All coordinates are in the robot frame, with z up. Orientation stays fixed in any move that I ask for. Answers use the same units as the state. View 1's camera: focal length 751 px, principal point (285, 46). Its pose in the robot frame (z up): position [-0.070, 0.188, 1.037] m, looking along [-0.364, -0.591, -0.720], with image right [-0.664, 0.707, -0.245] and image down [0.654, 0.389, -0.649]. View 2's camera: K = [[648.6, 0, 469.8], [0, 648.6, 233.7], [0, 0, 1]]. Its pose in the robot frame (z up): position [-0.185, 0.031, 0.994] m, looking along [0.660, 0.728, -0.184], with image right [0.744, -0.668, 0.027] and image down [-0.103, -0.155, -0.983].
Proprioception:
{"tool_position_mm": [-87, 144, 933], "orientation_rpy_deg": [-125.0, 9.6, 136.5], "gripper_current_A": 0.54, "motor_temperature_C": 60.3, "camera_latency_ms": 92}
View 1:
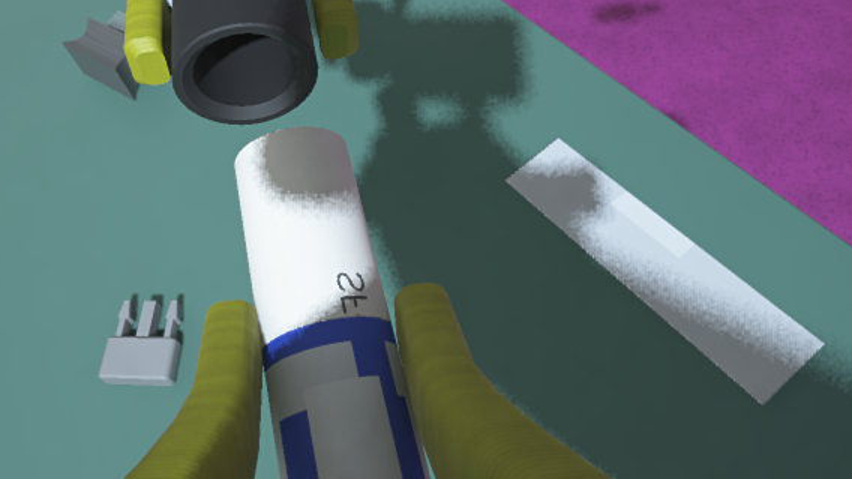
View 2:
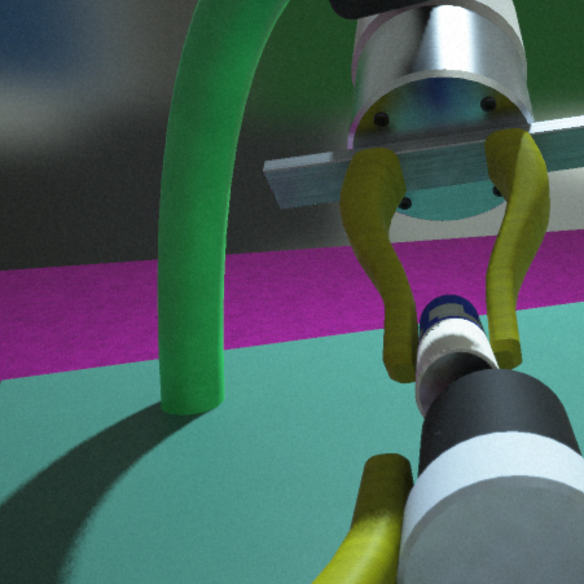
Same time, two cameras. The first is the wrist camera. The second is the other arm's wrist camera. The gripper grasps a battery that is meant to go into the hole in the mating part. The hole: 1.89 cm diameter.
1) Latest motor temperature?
60.3 C
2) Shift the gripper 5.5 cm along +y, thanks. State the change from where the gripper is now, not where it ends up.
[0, 55, 0]
